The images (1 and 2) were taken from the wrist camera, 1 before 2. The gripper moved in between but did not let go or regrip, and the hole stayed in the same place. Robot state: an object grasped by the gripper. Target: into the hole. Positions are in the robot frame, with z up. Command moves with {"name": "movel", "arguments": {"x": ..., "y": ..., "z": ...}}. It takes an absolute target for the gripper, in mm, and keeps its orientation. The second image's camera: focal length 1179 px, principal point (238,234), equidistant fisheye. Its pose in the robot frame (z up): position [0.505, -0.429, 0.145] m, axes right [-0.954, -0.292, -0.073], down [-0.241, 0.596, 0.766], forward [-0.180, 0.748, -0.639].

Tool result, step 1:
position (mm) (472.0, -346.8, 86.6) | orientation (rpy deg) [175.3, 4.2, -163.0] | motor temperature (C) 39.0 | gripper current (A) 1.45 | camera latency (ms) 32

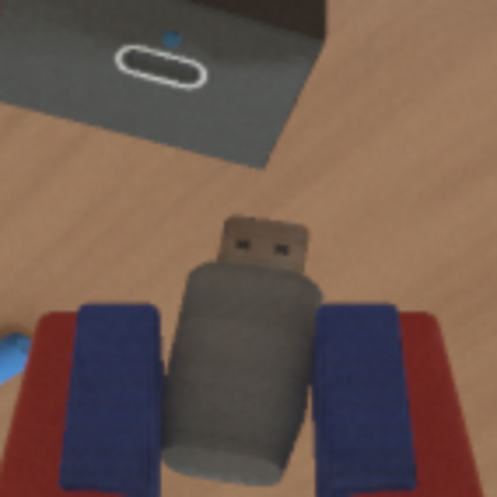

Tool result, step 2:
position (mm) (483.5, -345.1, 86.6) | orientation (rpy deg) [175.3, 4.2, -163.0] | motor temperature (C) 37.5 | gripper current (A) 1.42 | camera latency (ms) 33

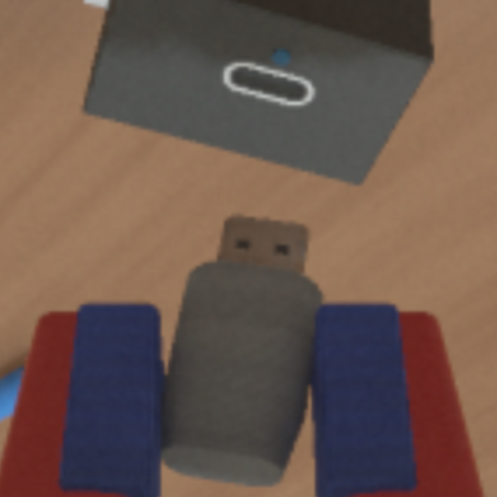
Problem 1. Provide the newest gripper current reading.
1.42 A

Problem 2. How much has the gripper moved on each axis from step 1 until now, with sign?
(11.5, 1.7, 0.0)

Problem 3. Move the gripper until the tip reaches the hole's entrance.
{"name": "movel", "arguments": {"x": 484.3, "y": -344.4, "z": 66.3}}

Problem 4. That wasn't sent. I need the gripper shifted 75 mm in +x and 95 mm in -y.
{"name": "movel", "arguments": {"x": 558.5, "y": -440.1, "z": 86.6}}
